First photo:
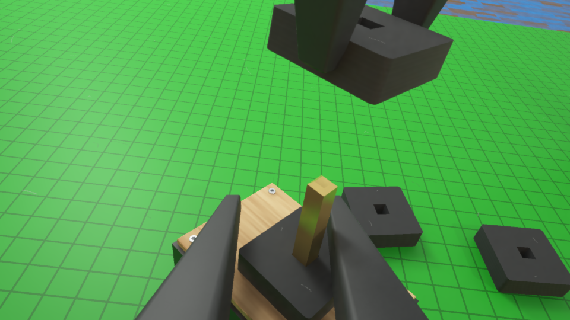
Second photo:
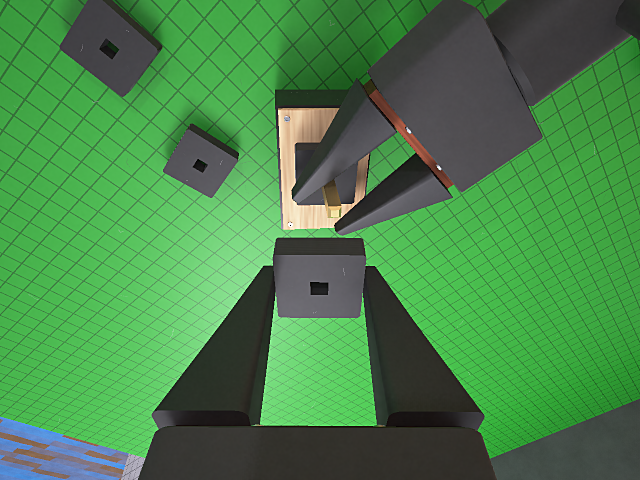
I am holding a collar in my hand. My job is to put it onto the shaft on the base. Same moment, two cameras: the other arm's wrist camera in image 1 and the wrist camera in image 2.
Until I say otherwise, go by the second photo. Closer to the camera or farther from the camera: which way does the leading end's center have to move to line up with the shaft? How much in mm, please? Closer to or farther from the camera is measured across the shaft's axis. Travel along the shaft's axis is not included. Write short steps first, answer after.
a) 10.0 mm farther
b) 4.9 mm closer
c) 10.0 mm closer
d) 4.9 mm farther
The second photo: leading end at (319, 270), shaft at (335, 213)
The first photo: leading end at (354, 63), shaft at (323, 182)
Let g be the gap along the axis, d the offset away from the second photo's camera, and s the offset to the right in the second photo
s ≈ -14.0 mm
In the second photo it looks 25.6 mm out along the axis: 0.56 g + 0.83 d + 0.05 s = 25.6
In the first photo it looks 0.3 mm across the axis (right is positive): -0.94 d - 0.35 s = 0.3
Solving: g = 39.7 mm, d = 4.9 mm
=> b

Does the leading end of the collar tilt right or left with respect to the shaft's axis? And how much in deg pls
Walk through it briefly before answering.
Leading end at (319, 270)
10 mm back along its center line: (319, 284)
If it were straight, that would be at (321, 284)
The difference has a component of 2.1 px left
At about 2.09 px/mm, that's 2.1 / 2.09 = 1.0 mm
Its back end leans asin(1.0 / 10) = 6° that way, so its leading end points right
=> Right, 6°

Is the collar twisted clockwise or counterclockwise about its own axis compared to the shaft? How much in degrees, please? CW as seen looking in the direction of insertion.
Counterclockwise, 1°

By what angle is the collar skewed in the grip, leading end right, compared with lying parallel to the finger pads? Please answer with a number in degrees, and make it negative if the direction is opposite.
0
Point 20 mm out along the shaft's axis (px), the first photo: (334, 137)
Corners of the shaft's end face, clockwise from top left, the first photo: (314, 181), (322, 176), (332, 182), (324, 188)
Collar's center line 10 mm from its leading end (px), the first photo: (363, 32)
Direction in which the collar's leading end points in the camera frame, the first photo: [-0.19, 0.80, 0.57]
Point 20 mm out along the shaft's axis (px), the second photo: (339, 234)
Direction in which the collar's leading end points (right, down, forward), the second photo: [0.00, -0.59, 0.80]
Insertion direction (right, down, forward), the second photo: [-0.10, -0.59, 0.80]
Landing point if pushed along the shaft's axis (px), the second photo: (312, 224)
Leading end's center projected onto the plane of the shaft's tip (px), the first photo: (330, 157)
